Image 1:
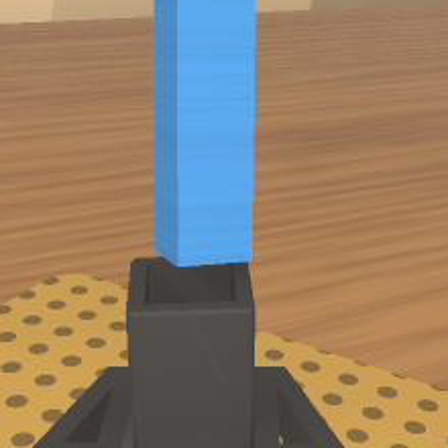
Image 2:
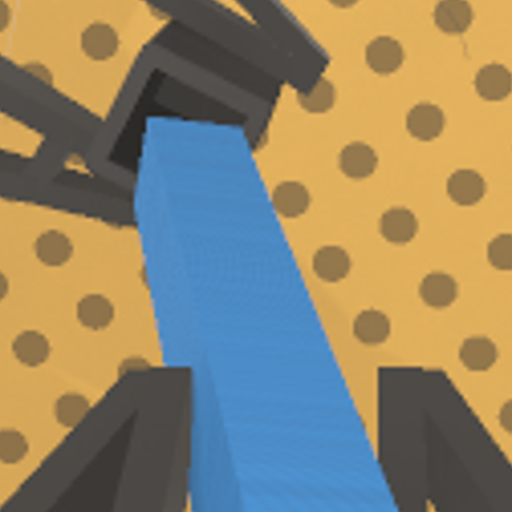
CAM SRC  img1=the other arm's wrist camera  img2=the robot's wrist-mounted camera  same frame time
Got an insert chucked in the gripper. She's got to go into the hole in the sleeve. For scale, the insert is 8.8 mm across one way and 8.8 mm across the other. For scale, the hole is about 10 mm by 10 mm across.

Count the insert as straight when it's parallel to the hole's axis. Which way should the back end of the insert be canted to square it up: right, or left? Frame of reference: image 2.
It should be canted left.

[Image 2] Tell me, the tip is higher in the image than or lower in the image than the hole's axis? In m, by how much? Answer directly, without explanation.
0.002 m lower

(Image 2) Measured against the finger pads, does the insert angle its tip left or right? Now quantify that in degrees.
11 deg left

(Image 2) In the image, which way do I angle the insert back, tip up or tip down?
Tip down

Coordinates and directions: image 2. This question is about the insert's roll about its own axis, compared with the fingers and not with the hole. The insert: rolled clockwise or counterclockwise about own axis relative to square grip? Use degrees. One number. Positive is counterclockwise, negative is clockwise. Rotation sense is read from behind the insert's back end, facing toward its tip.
-11

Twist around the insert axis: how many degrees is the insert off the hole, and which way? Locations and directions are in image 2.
18°, counterclockwise

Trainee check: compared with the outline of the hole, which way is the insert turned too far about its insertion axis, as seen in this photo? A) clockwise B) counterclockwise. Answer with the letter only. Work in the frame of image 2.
B

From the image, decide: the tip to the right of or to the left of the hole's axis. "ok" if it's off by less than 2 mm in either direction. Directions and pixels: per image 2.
ok

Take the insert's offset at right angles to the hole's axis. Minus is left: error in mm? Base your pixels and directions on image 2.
1 mm
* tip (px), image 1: (202, 255)
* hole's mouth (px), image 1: (189, 281)
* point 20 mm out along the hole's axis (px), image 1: (185, 113)
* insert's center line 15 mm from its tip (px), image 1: (202, 125)
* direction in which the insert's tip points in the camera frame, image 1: [-0.01, 0.99, 0.17]
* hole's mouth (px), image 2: (177, 137)
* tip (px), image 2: (187, 165)
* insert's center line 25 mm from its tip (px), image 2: (214, 259)
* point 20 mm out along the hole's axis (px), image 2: (152, 177)
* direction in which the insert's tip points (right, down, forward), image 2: [-0.16, -0.25, 0.96]
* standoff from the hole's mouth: 0.002 m
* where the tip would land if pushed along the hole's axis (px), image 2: (189, 161)
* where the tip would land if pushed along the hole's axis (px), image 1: (202, 272)

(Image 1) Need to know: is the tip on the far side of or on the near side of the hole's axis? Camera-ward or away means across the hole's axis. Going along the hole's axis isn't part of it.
far side

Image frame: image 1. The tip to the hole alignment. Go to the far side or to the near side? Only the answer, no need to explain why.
near side
